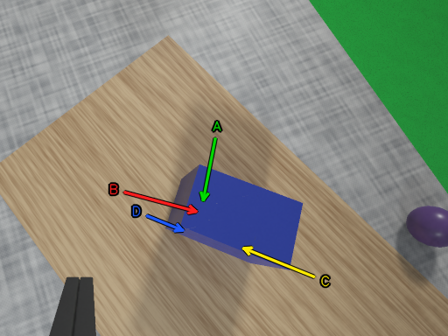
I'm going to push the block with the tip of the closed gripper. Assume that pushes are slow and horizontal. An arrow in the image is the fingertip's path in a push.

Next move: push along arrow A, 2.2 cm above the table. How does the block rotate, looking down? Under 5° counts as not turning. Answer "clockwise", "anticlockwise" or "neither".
anticlockwise
